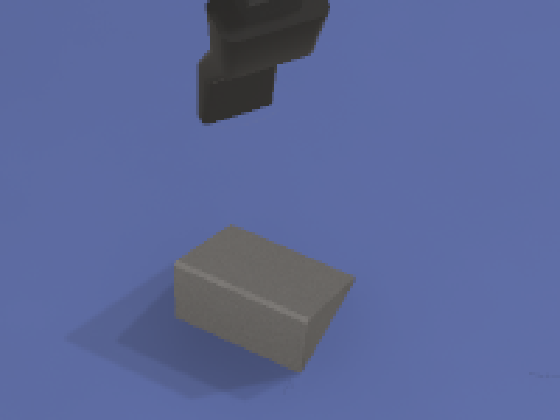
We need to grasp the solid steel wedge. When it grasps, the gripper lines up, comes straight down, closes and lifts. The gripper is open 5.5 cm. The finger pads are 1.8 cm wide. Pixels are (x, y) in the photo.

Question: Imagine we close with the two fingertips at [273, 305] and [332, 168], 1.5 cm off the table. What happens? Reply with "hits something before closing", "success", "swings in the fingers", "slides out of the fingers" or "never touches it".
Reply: hits something before closing
